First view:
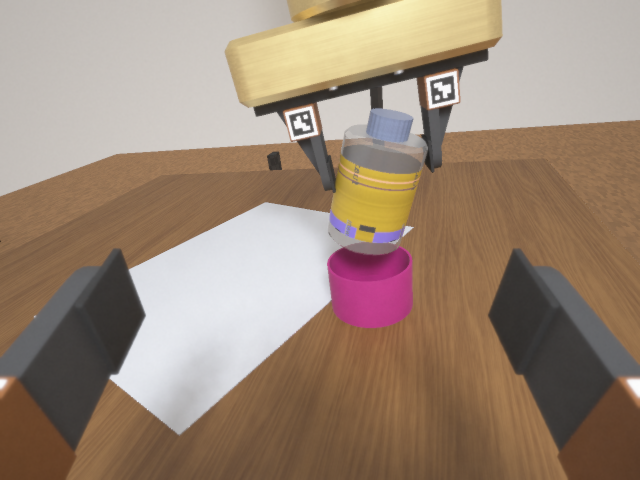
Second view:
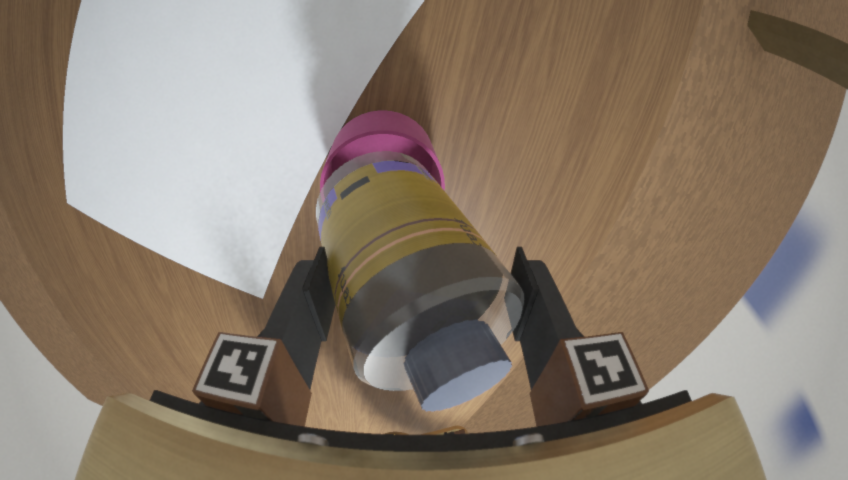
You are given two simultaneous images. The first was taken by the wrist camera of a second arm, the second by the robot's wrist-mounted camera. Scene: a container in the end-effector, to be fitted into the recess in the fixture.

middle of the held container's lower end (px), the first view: [363, 236]
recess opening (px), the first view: [368, 260]
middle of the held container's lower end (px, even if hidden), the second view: [376, 205]
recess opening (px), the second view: [382, 190]
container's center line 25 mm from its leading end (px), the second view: [395, 244]
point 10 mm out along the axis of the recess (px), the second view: [382, 202]
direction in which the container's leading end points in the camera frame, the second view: [-0.37, -0.63, 0.68]
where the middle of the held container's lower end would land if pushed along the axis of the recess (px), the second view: [376, 185]
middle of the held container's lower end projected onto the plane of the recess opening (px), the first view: [364, 258]
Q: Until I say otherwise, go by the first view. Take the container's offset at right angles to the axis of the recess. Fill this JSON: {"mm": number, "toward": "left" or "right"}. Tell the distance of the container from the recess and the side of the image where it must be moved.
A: {"mm": 2.6, "toward": "right"}
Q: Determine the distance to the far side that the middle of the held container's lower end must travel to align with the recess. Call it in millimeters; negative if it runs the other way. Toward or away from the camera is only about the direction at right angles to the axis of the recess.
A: -2.6
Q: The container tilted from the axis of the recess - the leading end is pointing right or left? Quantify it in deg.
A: 15 deg left
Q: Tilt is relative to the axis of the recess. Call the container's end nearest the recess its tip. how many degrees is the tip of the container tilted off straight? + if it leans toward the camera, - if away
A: -4°
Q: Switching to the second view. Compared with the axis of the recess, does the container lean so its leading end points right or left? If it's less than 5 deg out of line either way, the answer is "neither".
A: left
